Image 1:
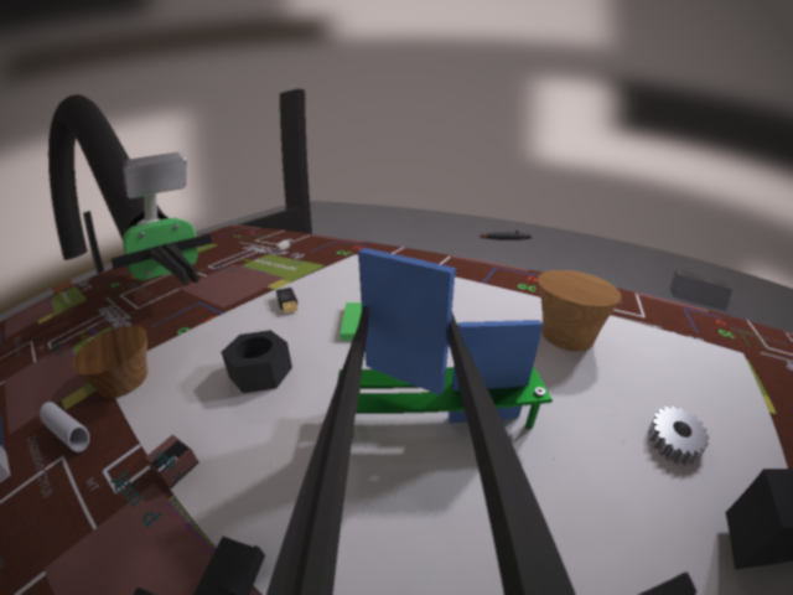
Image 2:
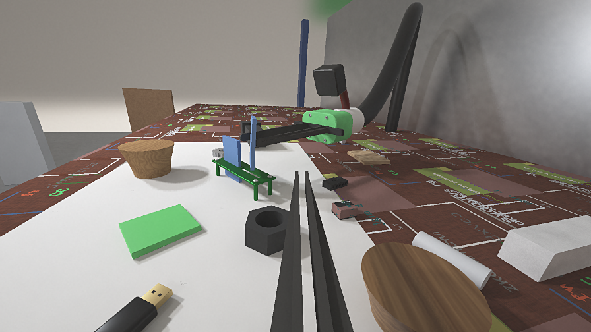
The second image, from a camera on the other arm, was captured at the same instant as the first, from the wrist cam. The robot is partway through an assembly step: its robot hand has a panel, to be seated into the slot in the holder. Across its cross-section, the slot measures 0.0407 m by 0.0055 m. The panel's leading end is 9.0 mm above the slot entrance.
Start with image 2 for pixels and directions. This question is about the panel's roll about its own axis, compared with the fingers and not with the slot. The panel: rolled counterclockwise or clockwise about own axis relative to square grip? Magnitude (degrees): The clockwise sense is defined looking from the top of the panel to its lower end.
Clockwise, 31°
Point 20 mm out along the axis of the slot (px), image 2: [250, 157]

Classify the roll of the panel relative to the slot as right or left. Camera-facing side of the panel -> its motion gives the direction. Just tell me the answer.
Left
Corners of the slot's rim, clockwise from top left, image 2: [240, 168], [243, 167], [262, 176], [258, 177]
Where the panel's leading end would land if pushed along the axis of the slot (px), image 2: [251, 171]

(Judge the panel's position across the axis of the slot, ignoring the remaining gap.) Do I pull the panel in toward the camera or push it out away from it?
Pull it in toward the camera, 2.1 mm.

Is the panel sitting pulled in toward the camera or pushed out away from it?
Pushed out away from the camera, 2.1 mm.
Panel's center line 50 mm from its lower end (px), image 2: [253, 125]
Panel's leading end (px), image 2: [251, 165]
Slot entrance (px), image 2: [250, 172]
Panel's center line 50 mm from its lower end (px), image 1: [404, 281]
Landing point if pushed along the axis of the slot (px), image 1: [403, 392]
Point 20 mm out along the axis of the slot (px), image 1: [401, 355]
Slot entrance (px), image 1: [401, 388]
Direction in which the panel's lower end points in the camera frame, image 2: [-0.10, 0.95, 0.30]
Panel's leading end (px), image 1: [403, 377]
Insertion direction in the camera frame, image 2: [-0.05, 0.94, 0.35]

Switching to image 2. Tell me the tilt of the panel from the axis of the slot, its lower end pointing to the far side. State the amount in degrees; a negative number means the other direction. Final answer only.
-2

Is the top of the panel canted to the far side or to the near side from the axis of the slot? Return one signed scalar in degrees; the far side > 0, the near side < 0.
+2

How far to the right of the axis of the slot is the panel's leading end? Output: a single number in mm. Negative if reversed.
+1.6

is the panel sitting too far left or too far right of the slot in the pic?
too far right
